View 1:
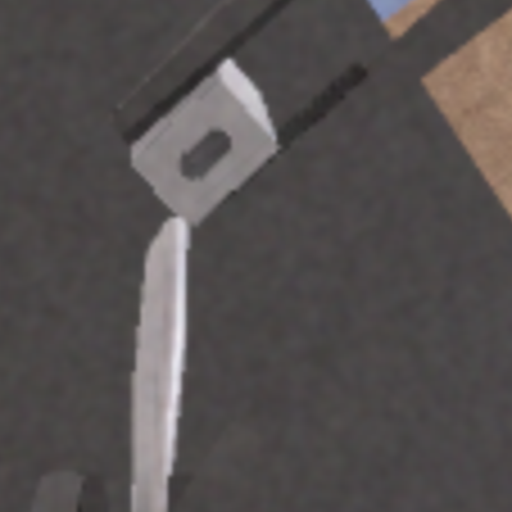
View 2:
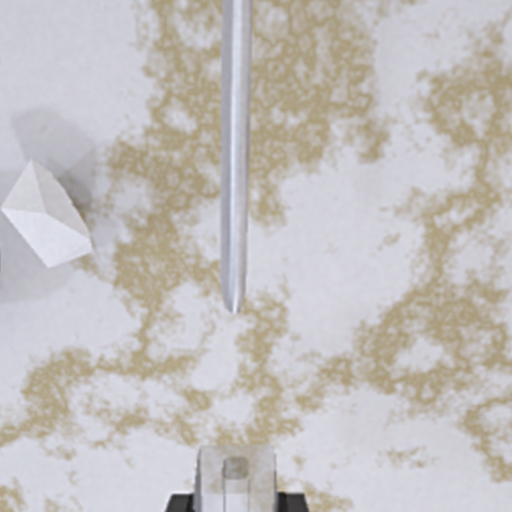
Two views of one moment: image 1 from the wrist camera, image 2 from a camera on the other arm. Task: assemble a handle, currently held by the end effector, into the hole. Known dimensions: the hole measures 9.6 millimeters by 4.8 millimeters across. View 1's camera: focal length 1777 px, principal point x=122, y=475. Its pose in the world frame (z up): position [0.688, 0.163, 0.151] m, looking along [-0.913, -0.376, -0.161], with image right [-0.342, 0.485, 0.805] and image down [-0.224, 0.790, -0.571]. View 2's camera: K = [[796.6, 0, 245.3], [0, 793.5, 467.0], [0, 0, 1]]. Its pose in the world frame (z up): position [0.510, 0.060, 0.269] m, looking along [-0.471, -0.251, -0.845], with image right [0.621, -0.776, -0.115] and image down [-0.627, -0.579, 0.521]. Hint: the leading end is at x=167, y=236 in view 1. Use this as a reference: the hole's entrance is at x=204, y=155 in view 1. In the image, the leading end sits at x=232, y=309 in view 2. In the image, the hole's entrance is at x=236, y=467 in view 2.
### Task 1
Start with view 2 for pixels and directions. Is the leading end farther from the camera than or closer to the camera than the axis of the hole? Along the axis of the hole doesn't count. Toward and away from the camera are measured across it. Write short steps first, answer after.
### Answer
Leading end at x=232, y=309, hole at x=236, y=467
Gap along the axis ≈ 27.3 mm
Pushed straight in, it lands at x=235, y=446
Its miss has a component of 20.9 px farther from the camera
Scale that way ≈ 2.38 px/mm
Offset = 20.9 / 2.38 = 8.8 mm
Answer: Farther
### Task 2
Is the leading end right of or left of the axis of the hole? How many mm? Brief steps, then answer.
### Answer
Leading end at x=232, y=309, hole at x=236, y=467
Gap along the axis ≈ 27.3 mm
Pushed straight in, it lands at x=235, y=446
Its miss has a component of 0.3 px left
Scale that way ≈ 5.31 px/mm
Offset = 0.3 / 5.31 = 0.1 mm
Answer: 0.1 mm left
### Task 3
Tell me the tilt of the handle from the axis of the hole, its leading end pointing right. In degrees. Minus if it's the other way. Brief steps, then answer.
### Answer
Leading end at x=232, y=309
30 mm back along its center line: x=235, y=126
If it were straight, that would be at x=228, y=126
The difference has a component of 6.7 px right
At about 6.24 px/mm, that's 6.7 / 6.24 = 1.1 mm
Its rear end leans asin(1.1 / 30) = 2° that way, so its leading end points left
Answer: -2
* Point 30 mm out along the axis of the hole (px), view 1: x=212, y=198
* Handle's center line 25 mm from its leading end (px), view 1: x=164, y=279
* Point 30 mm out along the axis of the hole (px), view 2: x=232, y=308
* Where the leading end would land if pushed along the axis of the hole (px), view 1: x=164, y=193
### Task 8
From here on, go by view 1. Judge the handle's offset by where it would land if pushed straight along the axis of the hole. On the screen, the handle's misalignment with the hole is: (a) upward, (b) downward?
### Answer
(b) downward
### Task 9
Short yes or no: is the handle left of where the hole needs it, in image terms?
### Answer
Yes
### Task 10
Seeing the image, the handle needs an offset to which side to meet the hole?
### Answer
The right
